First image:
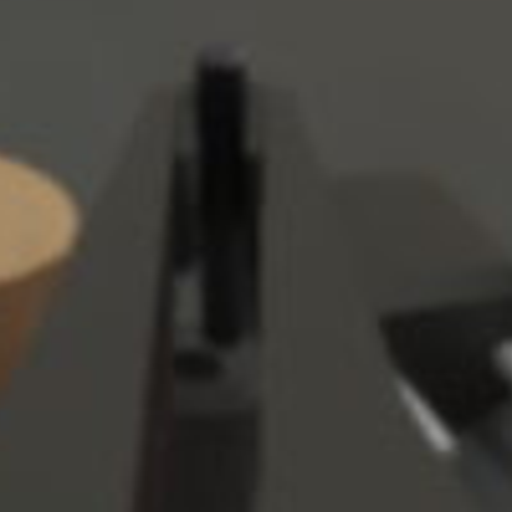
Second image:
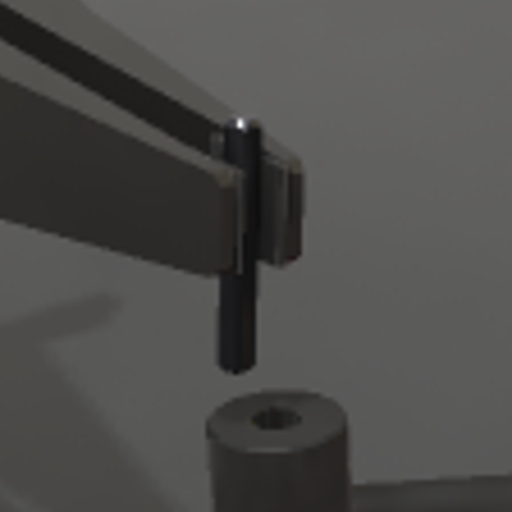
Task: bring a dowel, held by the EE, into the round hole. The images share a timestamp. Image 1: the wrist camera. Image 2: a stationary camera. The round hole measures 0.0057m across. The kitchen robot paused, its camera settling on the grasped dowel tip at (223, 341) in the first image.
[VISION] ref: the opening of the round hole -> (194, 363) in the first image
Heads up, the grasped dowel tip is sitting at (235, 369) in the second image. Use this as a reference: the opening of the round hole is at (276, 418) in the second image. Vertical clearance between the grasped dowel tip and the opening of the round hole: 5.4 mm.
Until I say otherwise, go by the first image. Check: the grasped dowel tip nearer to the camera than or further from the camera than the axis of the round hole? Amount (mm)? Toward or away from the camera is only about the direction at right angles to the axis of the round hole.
4.1 mm nearer
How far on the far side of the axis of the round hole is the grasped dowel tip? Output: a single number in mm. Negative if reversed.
-4.1
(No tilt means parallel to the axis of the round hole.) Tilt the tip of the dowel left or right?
Left
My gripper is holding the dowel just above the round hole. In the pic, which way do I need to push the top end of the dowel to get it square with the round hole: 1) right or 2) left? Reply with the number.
1
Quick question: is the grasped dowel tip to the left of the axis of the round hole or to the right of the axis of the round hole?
right
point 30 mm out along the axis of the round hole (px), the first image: (228, 79)
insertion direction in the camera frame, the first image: [-0.12, 0.88, 0.47]
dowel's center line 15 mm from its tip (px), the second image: (239, 243)
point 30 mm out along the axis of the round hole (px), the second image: (260, 171)
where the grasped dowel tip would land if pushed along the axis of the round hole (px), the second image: (238, 412)
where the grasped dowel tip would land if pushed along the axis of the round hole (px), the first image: (217, 390)
